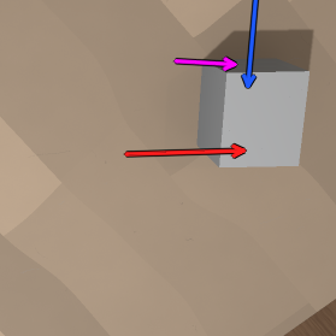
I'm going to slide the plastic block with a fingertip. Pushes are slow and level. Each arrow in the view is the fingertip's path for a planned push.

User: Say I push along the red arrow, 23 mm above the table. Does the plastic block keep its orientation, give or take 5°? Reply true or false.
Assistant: false

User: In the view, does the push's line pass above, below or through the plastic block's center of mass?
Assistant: Below it

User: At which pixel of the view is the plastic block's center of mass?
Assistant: (248, 110)

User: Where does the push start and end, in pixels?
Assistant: From (126, 154) to (243, 150)
